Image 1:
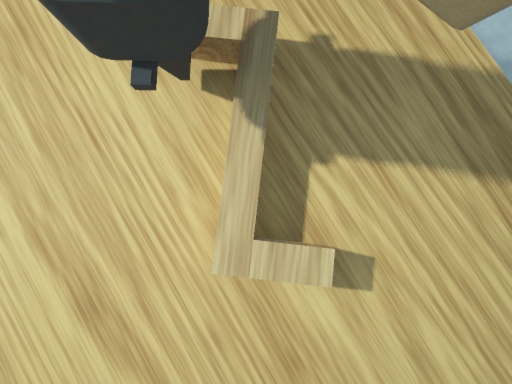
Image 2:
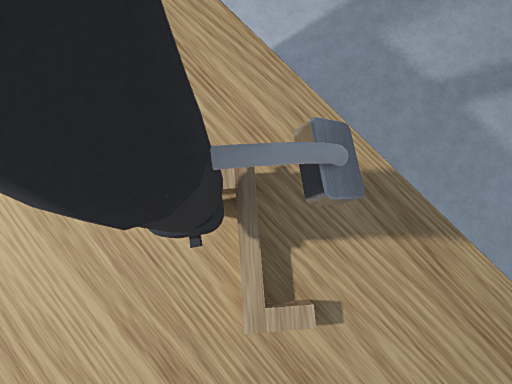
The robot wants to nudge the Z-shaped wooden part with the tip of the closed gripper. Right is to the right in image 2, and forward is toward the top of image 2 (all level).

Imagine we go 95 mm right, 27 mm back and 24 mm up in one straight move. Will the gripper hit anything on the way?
Yes.
